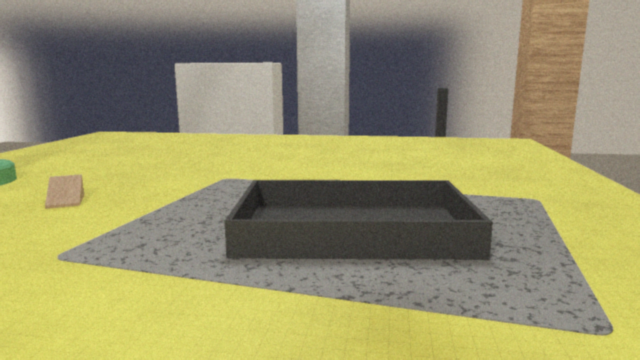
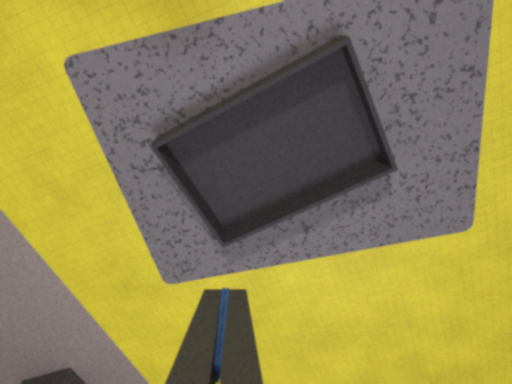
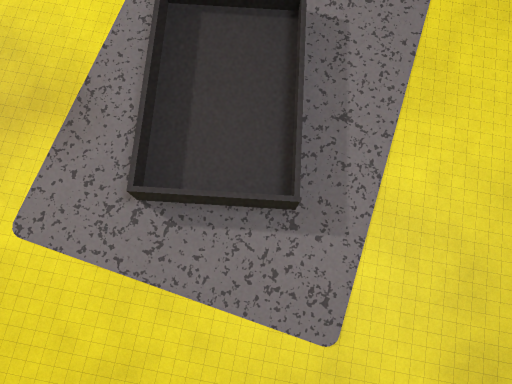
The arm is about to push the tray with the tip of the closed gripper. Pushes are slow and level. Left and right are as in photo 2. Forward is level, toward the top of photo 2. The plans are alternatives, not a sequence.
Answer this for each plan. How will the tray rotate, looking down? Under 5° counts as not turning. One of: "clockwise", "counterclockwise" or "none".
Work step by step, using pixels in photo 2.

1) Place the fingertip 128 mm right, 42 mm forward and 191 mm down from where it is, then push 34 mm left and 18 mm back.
Center of mass: (275, 150)
Path: (391, 91) to (349, 112)
The line of the push goes through the center of mass.
That leaves almost no lever to turn it.
Answer: none

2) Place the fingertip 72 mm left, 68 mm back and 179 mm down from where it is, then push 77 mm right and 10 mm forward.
Center of mass: (275, 150)
Path: (167, 211) to (247, 201)
Looking along the push, its line passes 45 mm right of the center of mass.
Pushing on the right turns it counterclockwise.
Answer: counterclockwise

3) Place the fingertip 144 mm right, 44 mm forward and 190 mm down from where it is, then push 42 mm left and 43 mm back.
Center of mass: (275, 150)
Path: (410, 89) to (353, 138)
Looking along the push, its line passes 43 mm left of the center of mass.
Pushing on the left turns it clockwise.
Answer: clockwise

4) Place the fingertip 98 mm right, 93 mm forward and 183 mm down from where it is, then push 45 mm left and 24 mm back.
Center of mass: (275, 150)
Path: (367, 24) to (305, 58)
Looking along the push, its line passes 59 mm right of the center of mass.
Pushing on the right turns it counterclockwise.
Answer: counterclockwise

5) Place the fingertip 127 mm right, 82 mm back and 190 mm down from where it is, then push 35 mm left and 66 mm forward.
Center of mass: (275, 150)
Path: (367, 216) to (340, 156)
Looking along the push, its line passes 51 mm right of the center of mass.
Pushing on the right turns it counterclockwise.
Answer: counterclockwise

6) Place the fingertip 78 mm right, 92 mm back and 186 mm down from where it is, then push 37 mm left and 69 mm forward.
Center of mass: (275, 150)
Path: (318, 227) to (285, 164)
Looking along the push, its line passes 2 mm right of the center of mass.
That leaves almost no lever to turn it.
Answer: none

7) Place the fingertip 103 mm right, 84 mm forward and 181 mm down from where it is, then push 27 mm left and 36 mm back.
Center of mass: (275, 150)
Path: (373, 37) to (333, 86)
Looking along the push, its line passes 2 mm left of the center of mass.
That leaves almost no lever to turn it.
Answer: none

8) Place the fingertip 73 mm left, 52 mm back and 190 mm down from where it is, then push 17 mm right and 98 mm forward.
Center of mass: (275, 150)
Path: (166, 191) to (171, 86)
Looking along the push, its line passes 96 mm left of the center of mass.
Pushing on the left turns it clockwise.
Answer: clockwise
